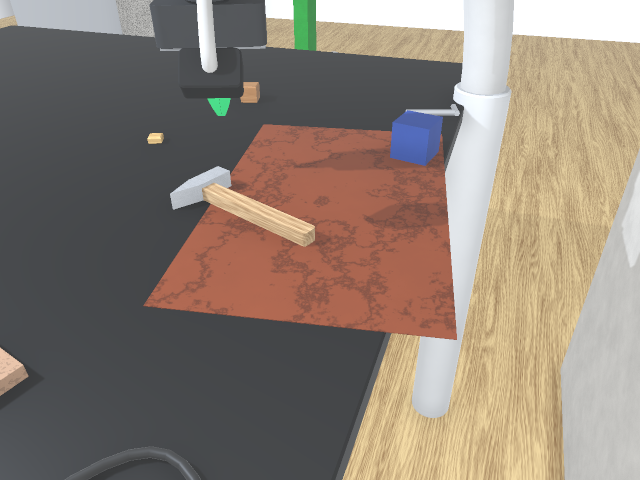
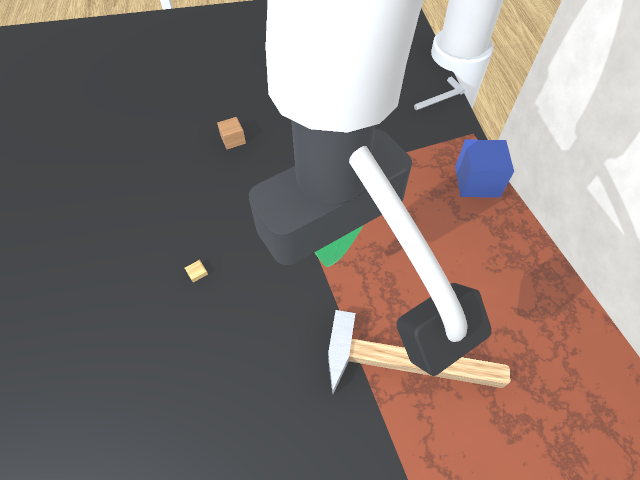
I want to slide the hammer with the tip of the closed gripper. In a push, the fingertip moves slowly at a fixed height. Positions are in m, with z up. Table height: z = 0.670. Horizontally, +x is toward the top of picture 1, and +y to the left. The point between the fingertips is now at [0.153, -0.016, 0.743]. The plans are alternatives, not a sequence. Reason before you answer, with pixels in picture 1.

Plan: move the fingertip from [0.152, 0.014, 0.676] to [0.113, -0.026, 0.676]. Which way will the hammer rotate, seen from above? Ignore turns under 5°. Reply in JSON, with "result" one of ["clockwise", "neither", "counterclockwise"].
Center of mass: [209, 188]
Path: [204, 168] to [231, 182]
Looking along the push, its line passes 0.030 m left of the center of mass.
Pushing on the left turns it clockwise.
Answer: {"result": "clockwise"}

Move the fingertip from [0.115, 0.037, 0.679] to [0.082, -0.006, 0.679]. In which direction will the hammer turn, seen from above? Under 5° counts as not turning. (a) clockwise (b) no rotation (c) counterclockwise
Center of mass: [209, 188]
Path: [178, 179] to [209, 193]
Looking along the push, its line passes 0.007 m right of the center of mass.
Pushing on the right turns it counterclockwise.
Answer: c

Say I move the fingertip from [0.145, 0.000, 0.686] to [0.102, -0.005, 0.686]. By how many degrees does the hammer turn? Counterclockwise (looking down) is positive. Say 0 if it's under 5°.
Center of mass: [209, 188]
Path: [213, 163] to [211, 179]
Looking along the push, its line passes 0.002 m left of the center of mass.
The fingertip meets that side 44° from head-on, so it slides along it, and the force ends up left of the center of mass.
That turns it clockwise.
Answer: -23

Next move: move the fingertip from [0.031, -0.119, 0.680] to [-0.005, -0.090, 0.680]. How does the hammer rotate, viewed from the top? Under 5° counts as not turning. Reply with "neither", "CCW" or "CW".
Center of mass: [209, 188]
Path: [309, 215] to [279, 234]
Looking along the push, its line passes 0.127 m left of the center of mass.
Pushing on the left turns it clockwise.
Answer: CW

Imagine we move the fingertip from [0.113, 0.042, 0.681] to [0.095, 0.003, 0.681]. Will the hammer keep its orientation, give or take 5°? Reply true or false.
Center of mass: [209, 188]
Path: [173, 179] to [203, 186]
The line of the push goes through the center of mass.
That leaves almost no lever to turn it.
Answer: true
